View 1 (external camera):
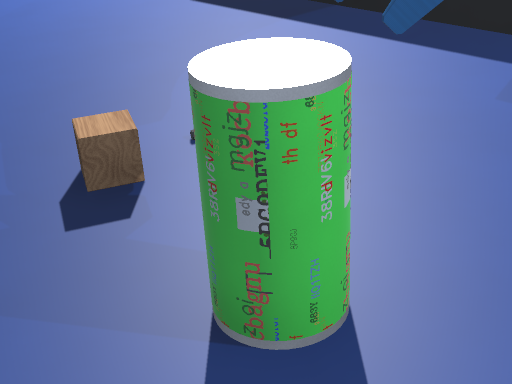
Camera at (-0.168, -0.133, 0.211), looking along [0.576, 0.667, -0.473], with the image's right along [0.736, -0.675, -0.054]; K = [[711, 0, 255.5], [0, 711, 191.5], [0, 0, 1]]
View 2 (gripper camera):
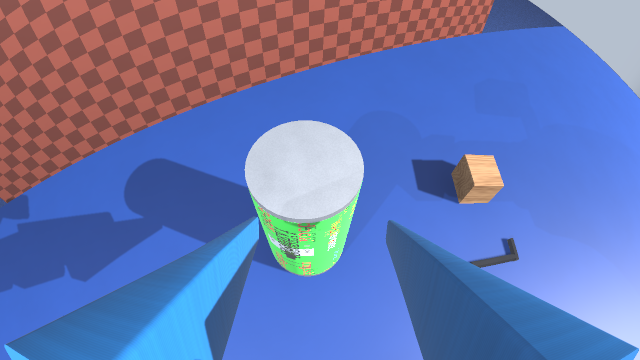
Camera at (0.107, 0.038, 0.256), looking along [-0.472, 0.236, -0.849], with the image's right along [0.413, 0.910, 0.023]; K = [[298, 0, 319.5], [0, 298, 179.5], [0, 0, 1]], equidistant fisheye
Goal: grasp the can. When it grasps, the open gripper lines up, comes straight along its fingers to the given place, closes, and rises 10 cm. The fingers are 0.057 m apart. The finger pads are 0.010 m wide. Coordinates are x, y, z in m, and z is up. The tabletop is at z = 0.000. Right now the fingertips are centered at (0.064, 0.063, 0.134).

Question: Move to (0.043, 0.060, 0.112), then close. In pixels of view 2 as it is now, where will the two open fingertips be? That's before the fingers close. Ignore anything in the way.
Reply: (248, 212) and (353, 215)

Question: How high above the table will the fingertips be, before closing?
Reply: 0.112 m

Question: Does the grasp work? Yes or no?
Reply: No
